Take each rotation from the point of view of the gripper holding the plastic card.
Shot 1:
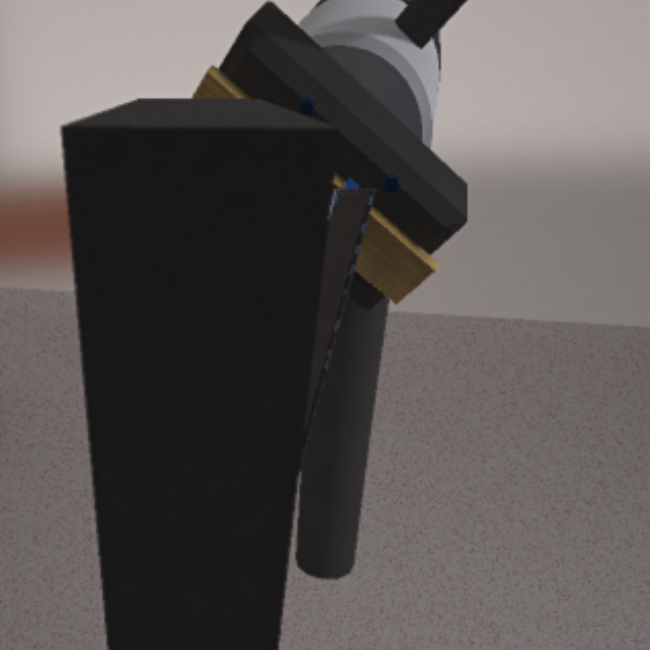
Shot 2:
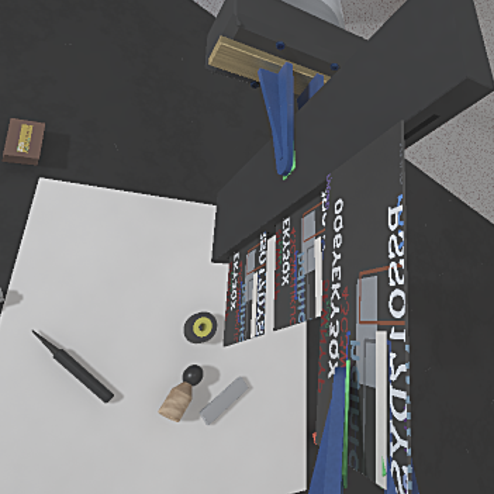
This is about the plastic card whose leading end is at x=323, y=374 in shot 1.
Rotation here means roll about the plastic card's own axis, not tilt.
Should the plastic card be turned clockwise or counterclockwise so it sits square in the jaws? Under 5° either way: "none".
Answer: Counterclockwise
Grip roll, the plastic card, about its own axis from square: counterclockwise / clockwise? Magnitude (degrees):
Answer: 26.3° clockwise
